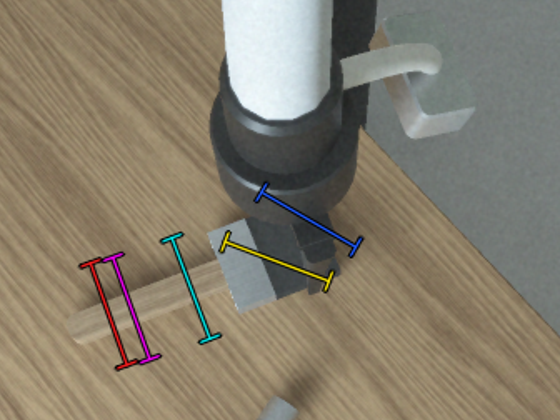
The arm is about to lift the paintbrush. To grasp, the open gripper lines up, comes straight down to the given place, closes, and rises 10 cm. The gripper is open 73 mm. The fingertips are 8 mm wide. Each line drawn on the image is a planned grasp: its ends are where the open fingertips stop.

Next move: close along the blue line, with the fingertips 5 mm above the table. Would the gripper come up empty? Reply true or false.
true
